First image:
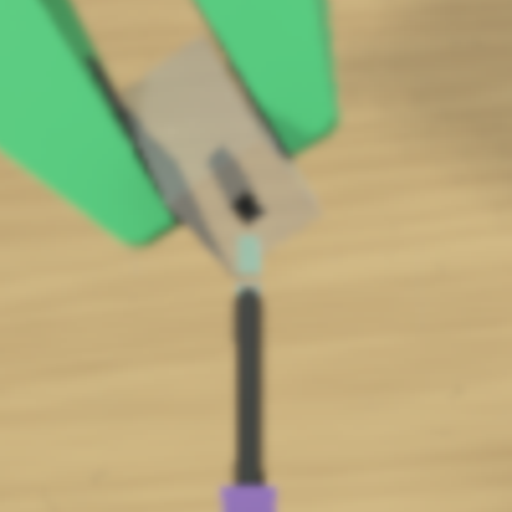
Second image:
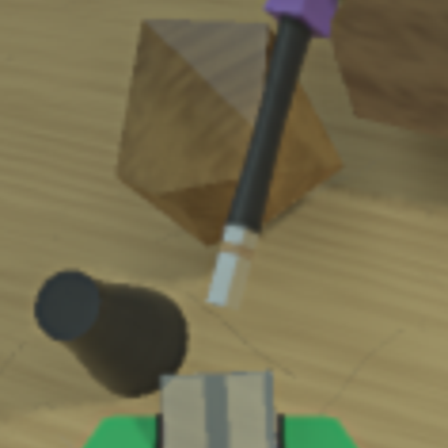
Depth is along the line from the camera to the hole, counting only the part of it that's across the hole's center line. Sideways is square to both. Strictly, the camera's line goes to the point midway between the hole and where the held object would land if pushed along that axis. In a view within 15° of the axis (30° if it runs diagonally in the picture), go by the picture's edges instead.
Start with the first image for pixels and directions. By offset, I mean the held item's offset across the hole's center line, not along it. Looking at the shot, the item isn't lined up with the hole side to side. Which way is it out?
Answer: Left
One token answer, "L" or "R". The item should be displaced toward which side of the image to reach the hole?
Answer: R
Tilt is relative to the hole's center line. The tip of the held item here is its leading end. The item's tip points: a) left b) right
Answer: b
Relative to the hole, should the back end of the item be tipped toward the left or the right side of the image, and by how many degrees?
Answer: Toward the right side, 18 degrees
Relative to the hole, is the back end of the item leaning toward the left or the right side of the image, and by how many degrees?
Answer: Toward the left side, 18 degrees
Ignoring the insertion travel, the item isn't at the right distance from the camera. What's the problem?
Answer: It's too close to the camera.
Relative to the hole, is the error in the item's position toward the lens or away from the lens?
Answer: Toward the lens
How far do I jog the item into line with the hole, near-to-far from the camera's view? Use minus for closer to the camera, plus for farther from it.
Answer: +1.9 mm
